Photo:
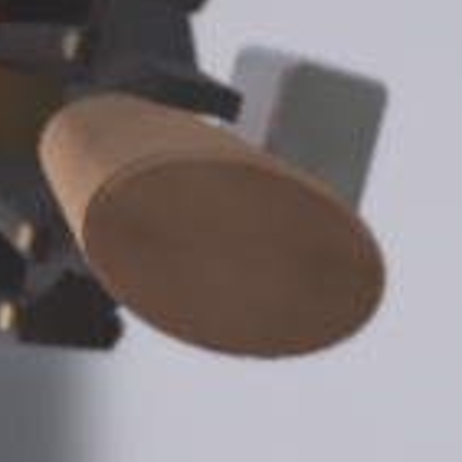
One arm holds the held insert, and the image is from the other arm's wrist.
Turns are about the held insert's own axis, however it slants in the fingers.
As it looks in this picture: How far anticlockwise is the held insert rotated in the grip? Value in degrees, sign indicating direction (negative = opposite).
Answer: -3
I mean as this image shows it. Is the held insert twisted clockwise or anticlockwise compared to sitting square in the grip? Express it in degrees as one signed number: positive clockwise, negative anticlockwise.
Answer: +3
